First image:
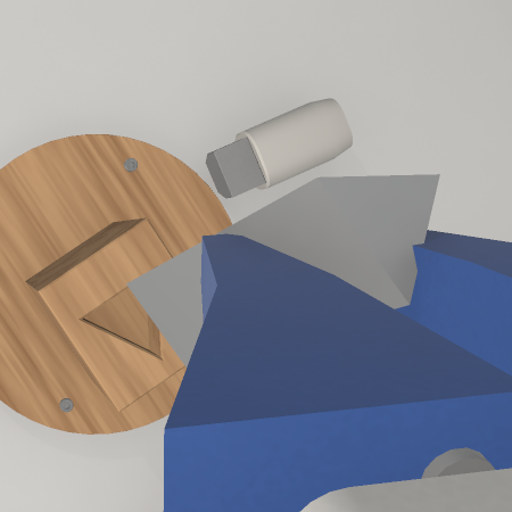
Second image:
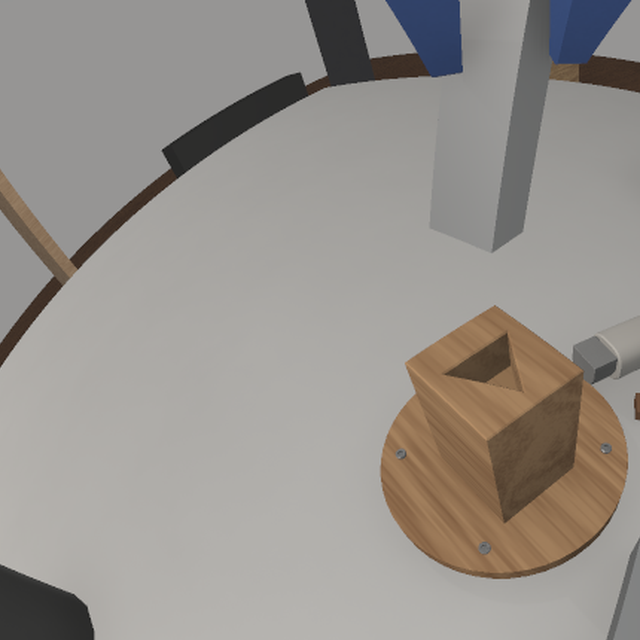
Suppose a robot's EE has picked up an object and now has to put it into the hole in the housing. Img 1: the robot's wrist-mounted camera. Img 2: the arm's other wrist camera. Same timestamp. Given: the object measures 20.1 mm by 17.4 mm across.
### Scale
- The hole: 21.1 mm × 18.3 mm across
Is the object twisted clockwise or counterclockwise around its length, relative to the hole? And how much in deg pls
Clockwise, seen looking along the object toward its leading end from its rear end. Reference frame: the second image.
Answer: Clockwise, 29.1 degrees
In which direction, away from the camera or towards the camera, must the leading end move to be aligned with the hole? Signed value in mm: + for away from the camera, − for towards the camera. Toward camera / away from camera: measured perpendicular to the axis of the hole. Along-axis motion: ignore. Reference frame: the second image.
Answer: -4.2
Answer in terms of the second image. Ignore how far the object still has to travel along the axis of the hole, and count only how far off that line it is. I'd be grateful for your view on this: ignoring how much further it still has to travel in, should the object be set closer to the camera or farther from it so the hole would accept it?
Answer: closer
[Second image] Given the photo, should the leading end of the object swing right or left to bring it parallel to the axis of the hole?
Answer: Right
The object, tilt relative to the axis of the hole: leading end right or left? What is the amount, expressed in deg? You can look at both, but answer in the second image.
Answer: Left, 13.4 degrees
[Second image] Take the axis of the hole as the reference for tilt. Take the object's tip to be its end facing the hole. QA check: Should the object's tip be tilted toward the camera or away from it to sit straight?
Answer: The tip should be tilted 15.8° away from the camera.
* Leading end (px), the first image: (177, 309)
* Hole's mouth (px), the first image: (133, 315)
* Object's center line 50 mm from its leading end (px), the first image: (332, 242)
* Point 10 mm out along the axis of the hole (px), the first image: (141, 319)
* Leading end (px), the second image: (481, 236)
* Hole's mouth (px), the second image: (491, 363)
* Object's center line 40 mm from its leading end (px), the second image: (507, 48)
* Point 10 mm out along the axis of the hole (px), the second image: (486, 336)
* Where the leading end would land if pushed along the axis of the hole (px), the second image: (497, 350)
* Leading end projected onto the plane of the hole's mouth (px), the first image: (141, 297)
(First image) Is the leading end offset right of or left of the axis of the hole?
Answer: Right
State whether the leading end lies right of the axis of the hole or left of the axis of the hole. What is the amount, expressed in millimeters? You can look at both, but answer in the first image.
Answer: Right, 2.0 mm
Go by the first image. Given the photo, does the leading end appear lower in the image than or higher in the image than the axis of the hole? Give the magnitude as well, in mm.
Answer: Higher, 4.2 mm
